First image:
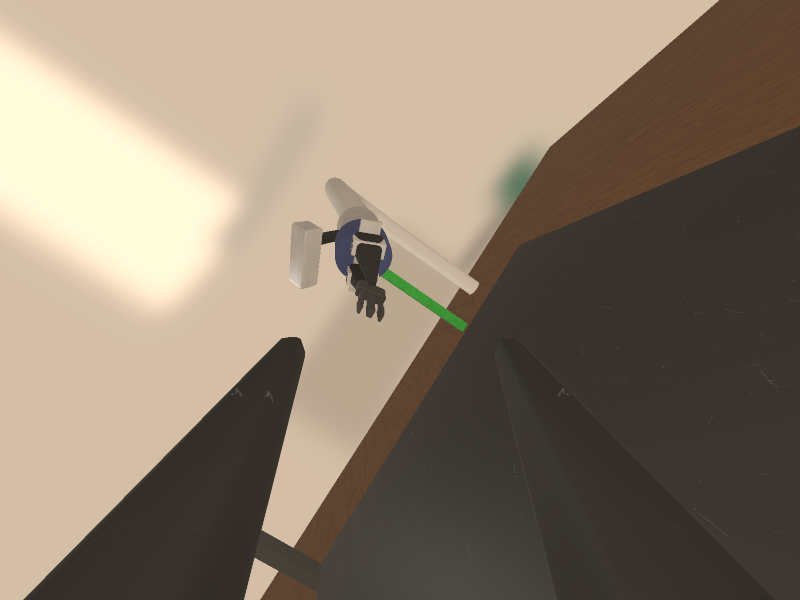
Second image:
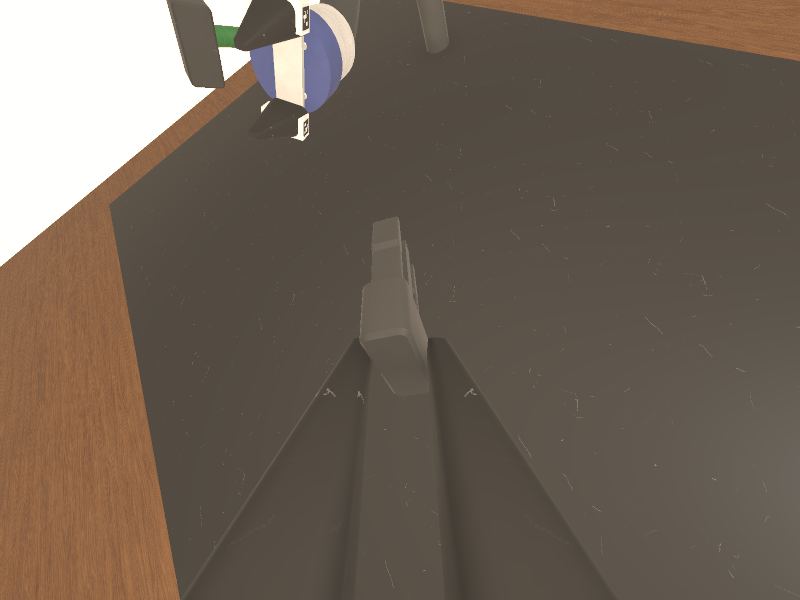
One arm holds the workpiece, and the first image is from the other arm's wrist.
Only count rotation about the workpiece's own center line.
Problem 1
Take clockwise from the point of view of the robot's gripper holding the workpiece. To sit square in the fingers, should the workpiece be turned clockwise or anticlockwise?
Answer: Clockwise
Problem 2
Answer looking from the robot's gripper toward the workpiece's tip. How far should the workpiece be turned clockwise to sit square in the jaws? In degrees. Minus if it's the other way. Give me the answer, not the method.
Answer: 15
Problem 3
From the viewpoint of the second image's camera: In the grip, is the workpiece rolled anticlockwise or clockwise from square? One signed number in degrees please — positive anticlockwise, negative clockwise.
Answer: 15
